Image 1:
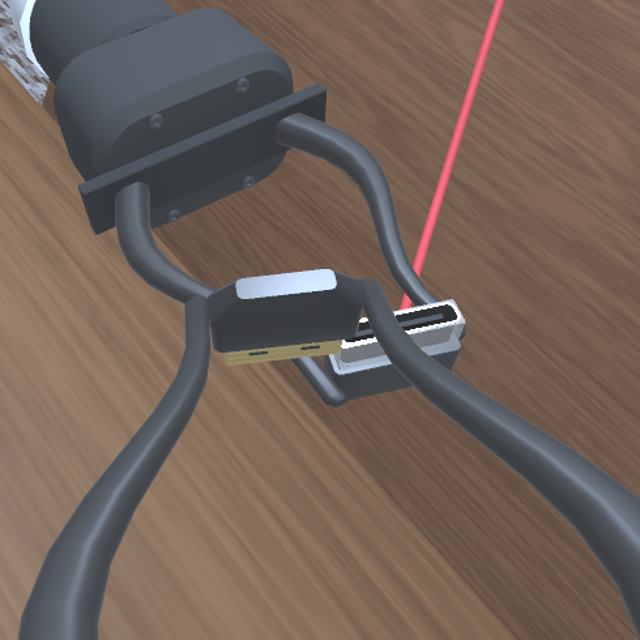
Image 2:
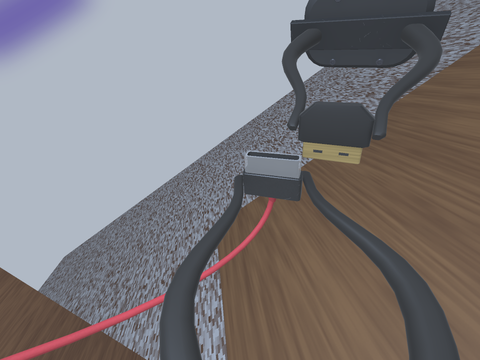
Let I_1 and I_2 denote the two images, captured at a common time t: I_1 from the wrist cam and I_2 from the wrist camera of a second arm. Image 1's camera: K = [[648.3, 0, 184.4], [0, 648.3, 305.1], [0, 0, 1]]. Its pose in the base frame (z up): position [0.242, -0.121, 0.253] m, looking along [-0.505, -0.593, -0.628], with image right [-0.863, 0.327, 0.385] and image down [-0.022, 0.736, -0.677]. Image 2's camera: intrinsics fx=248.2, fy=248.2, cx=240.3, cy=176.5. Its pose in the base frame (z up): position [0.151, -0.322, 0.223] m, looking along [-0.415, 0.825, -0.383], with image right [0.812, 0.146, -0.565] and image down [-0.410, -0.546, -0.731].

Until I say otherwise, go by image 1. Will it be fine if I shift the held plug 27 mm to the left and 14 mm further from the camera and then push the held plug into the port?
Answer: Not yet. That move goes the wrong way. Swing the held plug's tail end 2° further from the camera, pivoting on its leading end. Turn it 6° anticlockwise, as seen from its tail end. Shift the held plug 27 mm to the right and 14 mm further from the camera. Then guide it straight in.

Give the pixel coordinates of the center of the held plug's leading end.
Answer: x=282, y=351

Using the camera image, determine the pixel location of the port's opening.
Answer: x=398, y=323

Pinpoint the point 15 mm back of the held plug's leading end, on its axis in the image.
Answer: x=283, y=319

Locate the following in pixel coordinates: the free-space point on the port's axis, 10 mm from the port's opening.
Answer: x=404, y=299

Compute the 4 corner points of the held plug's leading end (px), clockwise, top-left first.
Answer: x=223, y=349, x=337, y=337, x=341, y=353, x=225, y=366

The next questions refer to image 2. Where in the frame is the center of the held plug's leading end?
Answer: x=329, y=158

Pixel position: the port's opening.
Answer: x=272, y=155

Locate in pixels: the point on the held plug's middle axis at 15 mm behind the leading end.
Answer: x=333, y=132

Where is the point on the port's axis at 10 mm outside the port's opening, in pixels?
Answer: x=272, y=139

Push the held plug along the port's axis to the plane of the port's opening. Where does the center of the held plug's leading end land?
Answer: x=329, y=159

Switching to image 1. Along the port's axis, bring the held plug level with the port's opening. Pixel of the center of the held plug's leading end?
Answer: x=282, y=352
